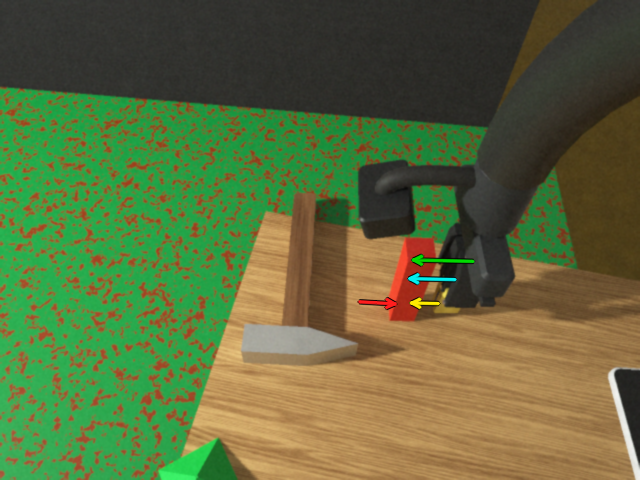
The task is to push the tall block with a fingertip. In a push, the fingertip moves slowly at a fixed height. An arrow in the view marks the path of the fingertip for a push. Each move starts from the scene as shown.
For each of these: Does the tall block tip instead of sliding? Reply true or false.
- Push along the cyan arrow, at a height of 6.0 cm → true
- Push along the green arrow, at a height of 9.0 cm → true
